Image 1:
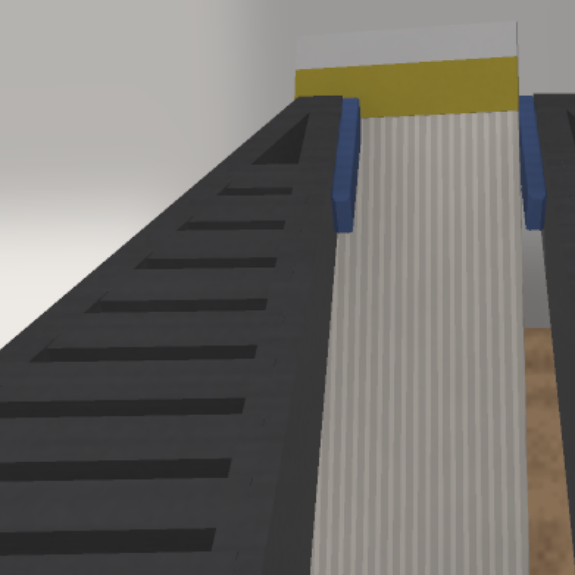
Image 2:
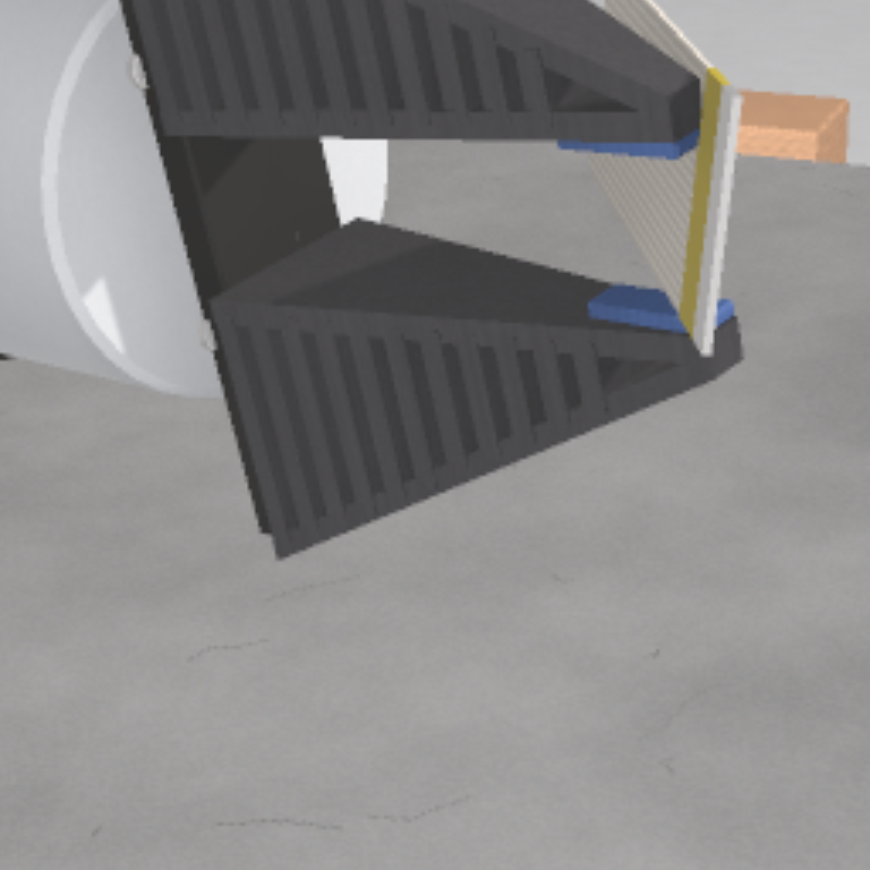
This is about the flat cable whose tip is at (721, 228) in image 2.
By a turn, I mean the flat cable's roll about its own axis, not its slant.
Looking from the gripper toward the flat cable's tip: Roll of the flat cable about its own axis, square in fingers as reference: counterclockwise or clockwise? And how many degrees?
Counterclockwise, 15 degrees
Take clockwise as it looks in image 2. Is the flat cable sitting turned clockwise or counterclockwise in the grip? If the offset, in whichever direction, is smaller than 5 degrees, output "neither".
Clockwise
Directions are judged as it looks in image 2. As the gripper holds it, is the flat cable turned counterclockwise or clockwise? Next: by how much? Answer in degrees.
Clockwise, 15 degrees
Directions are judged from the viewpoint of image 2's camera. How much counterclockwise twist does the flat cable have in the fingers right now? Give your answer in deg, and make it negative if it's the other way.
-15
